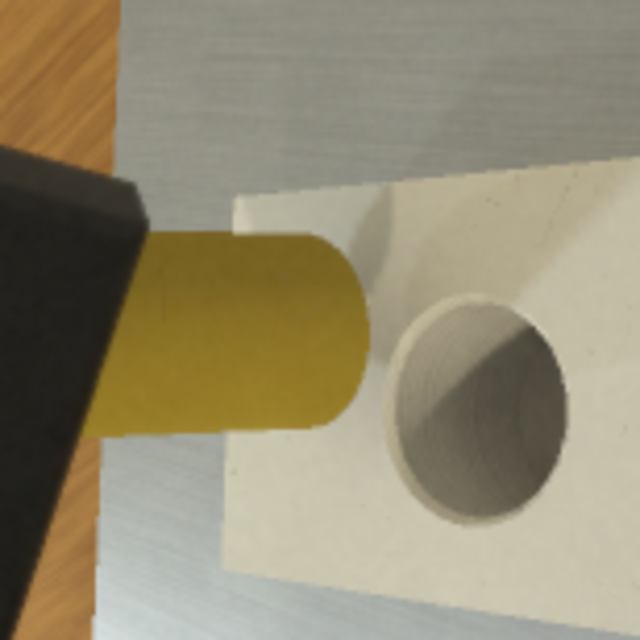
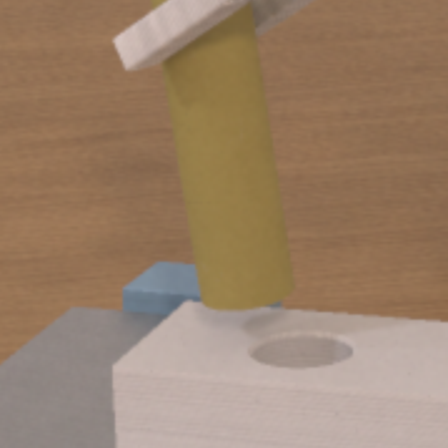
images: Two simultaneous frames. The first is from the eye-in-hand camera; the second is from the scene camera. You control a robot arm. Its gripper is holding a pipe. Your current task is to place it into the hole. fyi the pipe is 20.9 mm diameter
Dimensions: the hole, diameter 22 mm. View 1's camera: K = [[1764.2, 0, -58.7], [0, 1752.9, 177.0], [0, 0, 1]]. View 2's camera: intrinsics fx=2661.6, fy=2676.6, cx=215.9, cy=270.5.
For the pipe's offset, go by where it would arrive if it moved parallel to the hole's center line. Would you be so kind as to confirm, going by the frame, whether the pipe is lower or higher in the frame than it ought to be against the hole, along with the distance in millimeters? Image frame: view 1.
Higher, 6.7 mm

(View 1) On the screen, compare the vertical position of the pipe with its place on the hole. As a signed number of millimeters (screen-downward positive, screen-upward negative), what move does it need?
+6.7 mm

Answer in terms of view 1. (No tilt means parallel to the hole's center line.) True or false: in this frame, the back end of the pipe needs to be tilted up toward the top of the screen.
True

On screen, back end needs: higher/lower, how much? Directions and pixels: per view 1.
Higher, 5°

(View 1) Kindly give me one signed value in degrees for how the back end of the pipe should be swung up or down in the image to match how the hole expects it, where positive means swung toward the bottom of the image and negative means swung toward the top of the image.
-5°

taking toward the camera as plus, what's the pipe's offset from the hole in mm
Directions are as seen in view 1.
-15.2 mm

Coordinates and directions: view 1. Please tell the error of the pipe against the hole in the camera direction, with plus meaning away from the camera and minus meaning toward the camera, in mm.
+15.2 mm

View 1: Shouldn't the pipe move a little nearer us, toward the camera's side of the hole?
Yes

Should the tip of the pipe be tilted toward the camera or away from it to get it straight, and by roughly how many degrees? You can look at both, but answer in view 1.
Away from the camera, 5°
